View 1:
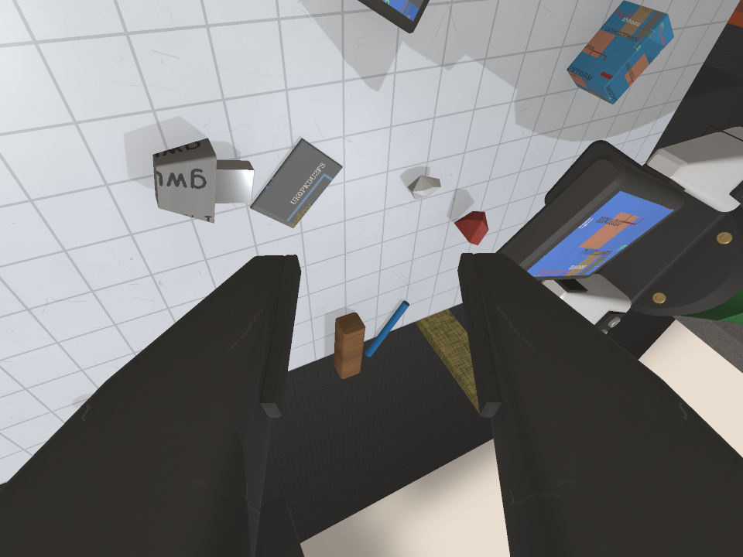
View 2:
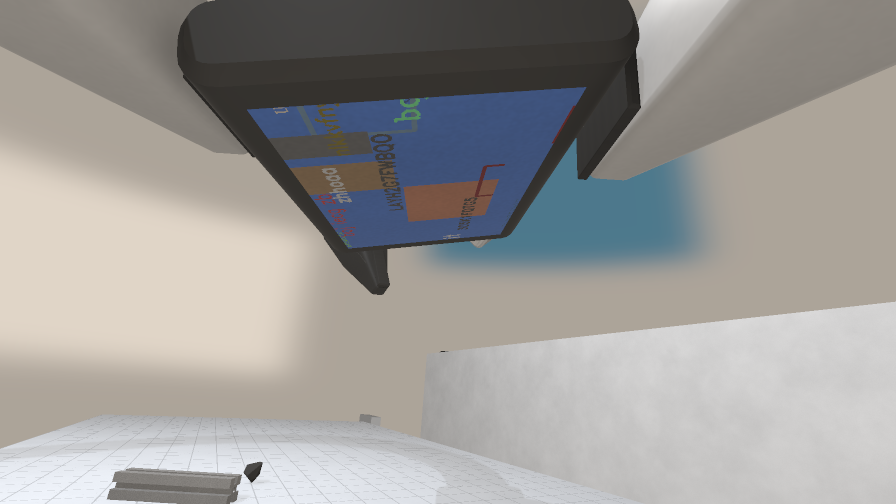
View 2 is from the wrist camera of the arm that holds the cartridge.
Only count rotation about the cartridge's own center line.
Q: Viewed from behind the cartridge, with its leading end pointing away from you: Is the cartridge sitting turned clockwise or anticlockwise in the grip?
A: Anticlockwise
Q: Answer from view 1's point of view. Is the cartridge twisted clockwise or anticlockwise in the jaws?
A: Clockwise
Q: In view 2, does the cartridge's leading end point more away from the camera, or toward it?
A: Away
